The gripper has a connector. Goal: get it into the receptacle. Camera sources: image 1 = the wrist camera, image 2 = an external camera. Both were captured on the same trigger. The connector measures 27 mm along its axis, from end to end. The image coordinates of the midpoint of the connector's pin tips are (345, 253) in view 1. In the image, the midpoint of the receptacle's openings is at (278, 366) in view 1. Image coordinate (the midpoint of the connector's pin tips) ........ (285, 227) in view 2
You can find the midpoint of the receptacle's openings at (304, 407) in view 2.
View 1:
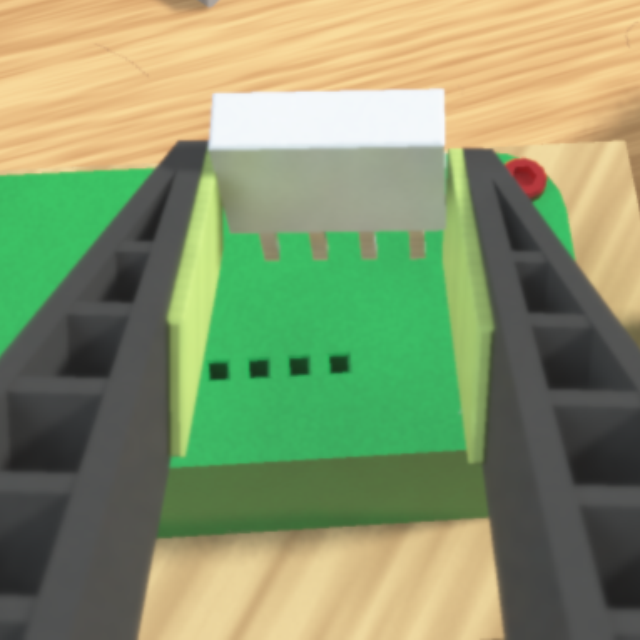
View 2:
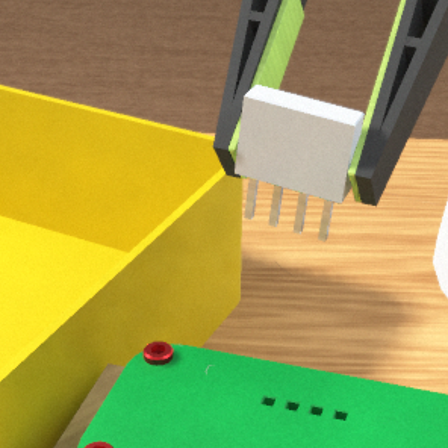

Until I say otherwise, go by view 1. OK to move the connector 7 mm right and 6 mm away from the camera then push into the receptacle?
Not yet. That move goes the wrong way. Swing the connector's upper end 5° right and 2° away from the camera, pivoting on its tip. Roll it 5° counterclockwise, as seen from its upper end. Shift the connector 7 mm left and 6 mm away from the camera. Then push it straight in.
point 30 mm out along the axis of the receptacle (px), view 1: (275, 246)
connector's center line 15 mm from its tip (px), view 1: (335, 181)
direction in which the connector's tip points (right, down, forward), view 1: [0.05, 0.53, 0.85]
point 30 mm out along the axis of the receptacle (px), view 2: (312, 286)
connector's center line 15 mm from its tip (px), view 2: (295, 159)
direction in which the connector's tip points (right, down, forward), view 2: [-0.14, 0.87, 0.47]
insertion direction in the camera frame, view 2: [-0.05, 0.87, 0.48]
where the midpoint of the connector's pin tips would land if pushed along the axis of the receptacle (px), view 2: (278, 382)
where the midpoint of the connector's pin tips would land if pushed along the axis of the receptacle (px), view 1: (338, 407)
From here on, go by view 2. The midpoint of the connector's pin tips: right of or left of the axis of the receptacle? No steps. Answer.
left
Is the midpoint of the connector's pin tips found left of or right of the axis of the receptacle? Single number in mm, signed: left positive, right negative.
+6
